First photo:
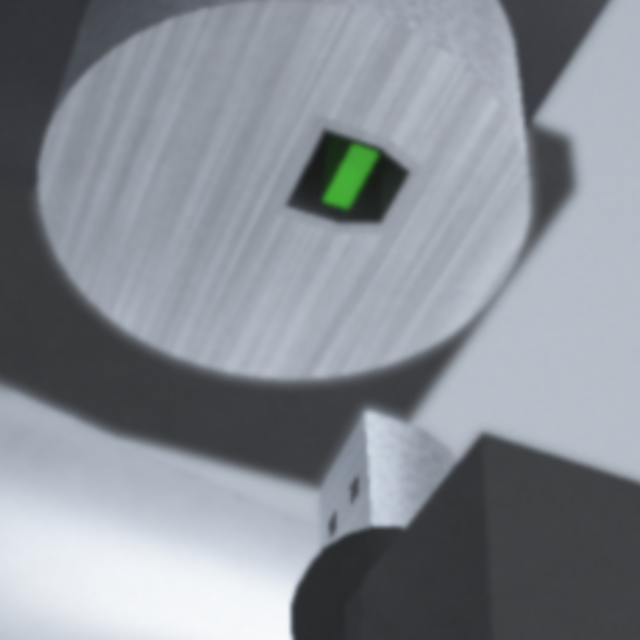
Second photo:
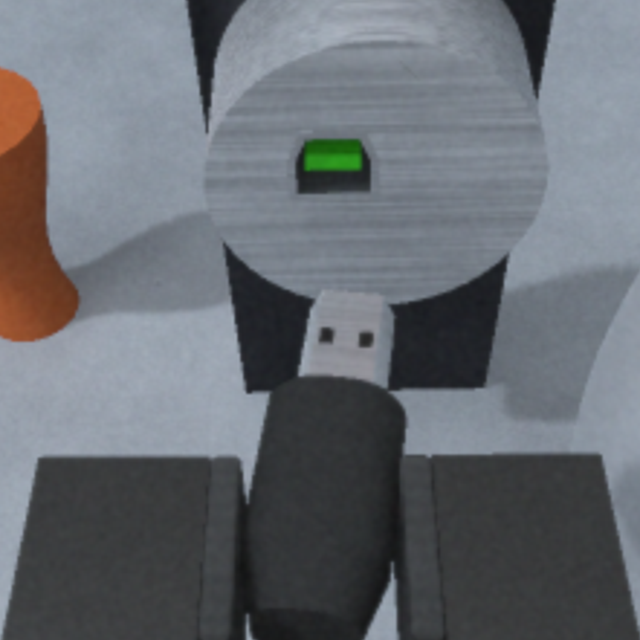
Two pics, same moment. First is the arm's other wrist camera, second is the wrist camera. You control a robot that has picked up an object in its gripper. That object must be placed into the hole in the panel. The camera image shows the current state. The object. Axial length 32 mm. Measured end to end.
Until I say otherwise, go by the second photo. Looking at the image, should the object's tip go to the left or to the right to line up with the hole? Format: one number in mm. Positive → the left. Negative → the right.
1.7

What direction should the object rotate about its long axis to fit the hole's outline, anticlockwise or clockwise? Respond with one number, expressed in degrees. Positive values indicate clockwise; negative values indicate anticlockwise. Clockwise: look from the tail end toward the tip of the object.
-1

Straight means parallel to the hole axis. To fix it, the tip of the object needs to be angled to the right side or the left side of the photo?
It needs to be angled to the left side.

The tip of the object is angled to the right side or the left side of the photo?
It is angled to the right side.

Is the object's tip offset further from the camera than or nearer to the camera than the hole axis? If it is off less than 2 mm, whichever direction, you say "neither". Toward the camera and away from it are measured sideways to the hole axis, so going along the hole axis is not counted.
Nearer

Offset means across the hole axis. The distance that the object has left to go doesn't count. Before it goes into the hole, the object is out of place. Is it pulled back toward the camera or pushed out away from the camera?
Pulled back

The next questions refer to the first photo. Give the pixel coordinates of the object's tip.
(389, 463)

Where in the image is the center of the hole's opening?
(350, 183)

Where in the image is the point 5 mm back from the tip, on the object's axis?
(393, 514)

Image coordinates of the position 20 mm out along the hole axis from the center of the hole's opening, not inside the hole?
(343, 361)

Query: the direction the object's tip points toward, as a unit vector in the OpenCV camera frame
[-0.07, -0.72, 0.69]

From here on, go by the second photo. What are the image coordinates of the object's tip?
(352, 316)

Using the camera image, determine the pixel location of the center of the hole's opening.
(333, 166)

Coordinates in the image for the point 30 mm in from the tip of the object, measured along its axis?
(308, 608)

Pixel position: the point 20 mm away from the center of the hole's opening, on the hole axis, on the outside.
(335, 295)

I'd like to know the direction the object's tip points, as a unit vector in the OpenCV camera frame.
[0.13, -0.80, 0.59]

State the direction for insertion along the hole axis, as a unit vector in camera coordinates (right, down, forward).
[-0.01, -0.80, 0.60]

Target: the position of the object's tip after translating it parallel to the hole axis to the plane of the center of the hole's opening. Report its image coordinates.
(347, 136)

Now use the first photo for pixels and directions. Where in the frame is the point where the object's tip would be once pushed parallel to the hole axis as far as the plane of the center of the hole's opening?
(391, 213)

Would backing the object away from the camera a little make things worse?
Yes
